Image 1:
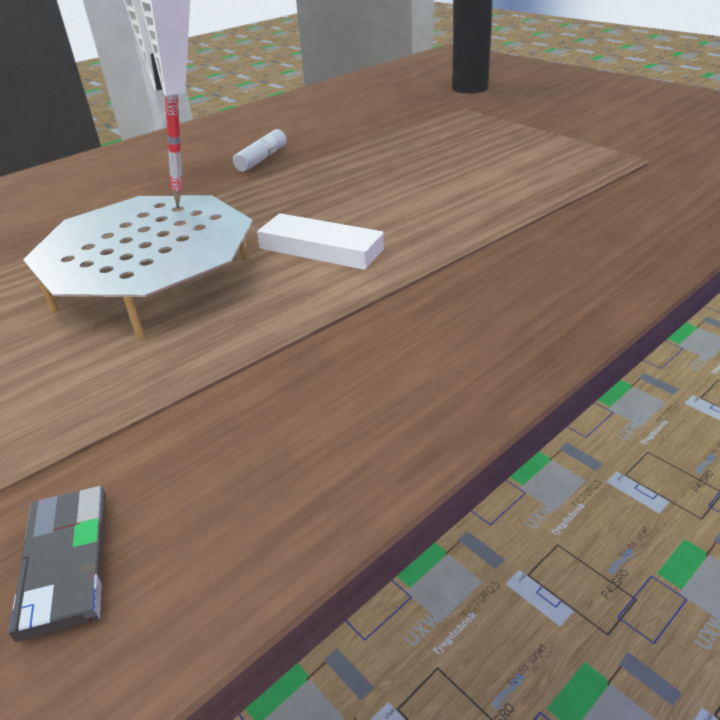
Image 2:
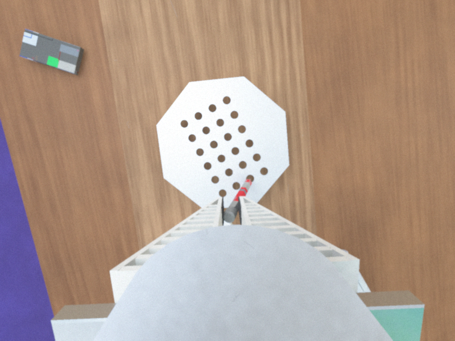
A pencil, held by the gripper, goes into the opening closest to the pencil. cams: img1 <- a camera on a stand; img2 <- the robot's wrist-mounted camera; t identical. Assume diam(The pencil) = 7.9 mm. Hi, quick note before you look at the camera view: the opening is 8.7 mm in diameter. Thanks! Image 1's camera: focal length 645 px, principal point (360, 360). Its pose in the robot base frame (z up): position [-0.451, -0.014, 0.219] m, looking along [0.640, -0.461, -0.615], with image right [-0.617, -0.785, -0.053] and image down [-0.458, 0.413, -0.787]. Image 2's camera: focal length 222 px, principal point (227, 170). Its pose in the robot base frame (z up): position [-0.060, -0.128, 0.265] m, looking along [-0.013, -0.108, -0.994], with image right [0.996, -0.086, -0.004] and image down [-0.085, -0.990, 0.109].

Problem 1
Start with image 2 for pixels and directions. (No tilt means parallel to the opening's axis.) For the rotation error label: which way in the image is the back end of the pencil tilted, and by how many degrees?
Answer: Left, 13°

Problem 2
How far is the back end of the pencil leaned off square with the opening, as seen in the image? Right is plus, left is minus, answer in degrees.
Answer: -13°

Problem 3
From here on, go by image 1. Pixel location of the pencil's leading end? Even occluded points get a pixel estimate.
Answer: (177, 208)

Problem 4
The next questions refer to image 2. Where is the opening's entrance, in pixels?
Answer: (250, 178)

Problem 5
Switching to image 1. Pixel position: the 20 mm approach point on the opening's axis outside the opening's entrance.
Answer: (170, 181)

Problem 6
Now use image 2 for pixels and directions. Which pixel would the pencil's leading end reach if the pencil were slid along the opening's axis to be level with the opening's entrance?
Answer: (250, 178)

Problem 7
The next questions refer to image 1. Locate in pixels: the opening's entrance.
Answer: (177, 209)

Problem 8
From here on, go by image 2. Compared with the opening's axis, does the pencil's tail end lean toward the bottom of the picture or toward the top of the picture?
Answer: Down

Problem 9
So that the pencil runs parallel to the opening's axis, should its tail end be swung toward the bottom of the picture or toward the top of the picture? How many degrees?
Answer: Up, 5°

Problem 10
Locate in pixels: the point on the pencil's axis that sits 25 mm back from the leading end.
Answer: (246, 185)

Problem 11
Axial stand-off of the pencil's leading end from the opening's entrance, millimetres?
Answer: 0.2 mm

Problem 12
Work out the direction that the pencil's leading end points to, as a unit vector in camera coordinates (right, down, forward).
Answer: [0.23, -0.20, 0.95]

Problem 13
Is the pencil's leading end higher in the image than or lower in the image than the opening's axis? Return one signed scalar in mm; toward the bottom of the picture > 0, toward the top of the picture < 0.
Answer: 0.3

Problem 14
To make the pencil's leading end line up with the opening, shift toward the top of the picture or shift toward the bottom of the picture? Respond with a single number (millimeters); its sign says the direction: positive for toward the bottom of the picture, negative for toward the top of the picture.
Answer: -0.3

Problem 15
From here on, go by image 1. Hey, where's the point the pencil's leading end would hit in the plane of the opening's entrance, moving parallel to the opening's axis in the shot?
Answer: (177, 209)

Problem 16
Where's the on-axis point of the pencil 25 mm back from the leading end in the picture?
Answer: (176, 176)

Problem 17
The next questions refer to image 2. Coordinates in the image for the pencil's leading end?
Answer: (250, 178)

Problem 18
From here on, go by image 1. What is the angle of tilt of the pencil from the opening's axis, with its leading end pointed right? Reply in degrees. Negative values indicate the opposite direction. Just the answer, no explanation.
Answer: -9
